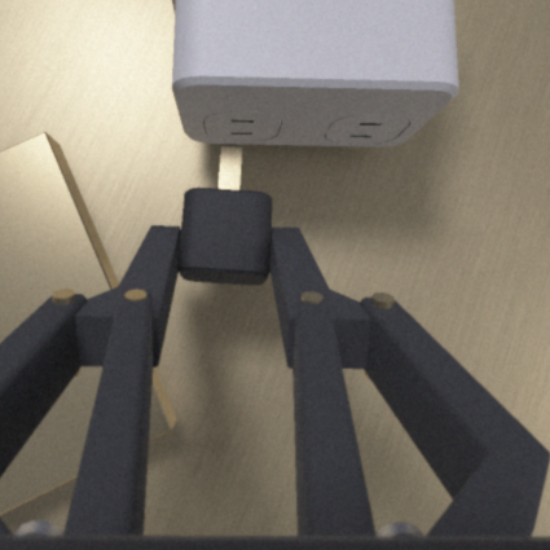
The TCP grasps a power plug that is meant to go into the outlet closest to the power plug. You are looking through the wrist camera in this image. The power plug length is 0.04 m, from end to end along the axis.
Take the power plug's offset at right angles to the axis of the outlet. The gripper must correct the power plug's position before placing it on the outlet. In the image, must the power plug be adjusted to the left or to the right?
To the right
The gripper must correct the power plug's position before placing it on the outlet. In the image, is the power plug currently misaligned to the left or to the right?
To the left
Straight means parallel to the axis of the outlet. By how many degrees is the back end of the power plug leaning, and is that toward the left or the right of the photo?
2°, toward the left.
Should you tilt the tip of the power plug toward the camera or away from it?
toward
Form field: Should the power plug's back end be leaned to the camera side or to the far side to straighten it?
The back end should be leaned 6° to the far side.
